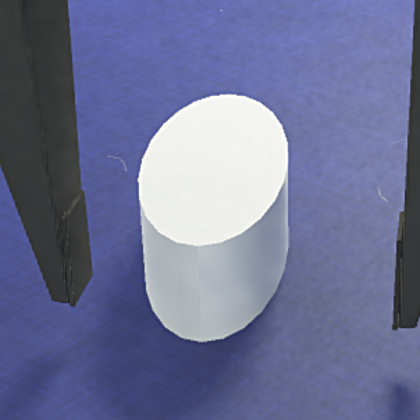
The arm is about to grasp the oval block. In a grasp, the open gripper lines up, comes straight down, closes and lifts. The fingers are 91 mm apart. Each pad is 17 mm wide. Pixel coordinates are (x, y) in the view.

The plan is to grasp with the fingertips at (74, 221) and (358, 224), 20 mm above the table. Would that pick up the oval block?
Yes
